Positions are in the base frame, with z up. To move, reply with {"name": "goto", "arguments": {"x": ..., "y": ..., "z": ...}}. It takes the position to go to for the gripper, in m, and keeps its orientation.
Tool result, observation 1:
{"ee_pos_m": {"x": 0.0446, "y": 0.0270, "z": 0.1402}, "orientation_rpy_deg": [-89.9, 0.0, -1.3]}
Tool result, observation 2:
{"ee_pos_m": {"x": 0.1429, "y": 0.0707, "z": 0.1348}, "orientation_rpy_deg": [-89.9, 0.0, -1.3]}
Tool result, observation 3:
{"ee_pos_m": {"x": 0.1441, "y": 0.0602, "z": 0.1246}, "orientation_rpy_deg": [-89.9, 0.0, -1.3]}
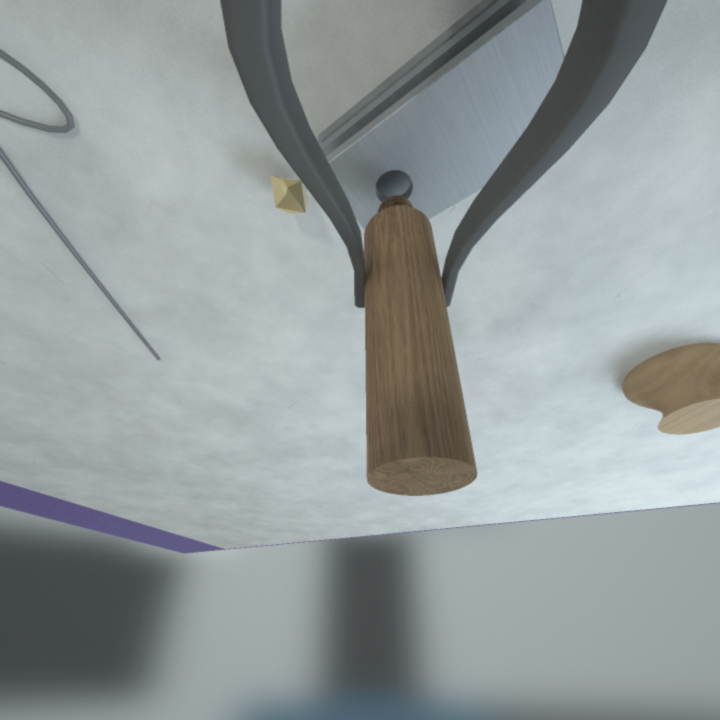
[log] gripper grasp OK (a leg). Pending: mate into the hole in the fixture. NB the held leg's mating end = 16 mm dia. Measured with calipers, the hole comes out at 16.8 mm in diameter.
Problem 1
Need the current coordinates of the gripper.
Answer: {"x": 0.1441, "y": 0.0602, "z": 0.1246}
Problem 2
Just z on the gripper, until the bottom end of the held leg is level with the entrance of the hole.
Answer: {"name": "goto", "arguments": {"x": 0.1441, "y": 0.0602, "z": 0.1135}}
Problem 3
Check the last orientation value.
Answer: [-89.9, 0.0, -1.3]
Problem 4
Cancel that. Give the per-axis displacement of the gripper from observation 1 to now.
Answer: {"x": 0.0995, "y": 0.0332, "z": -0.0156}
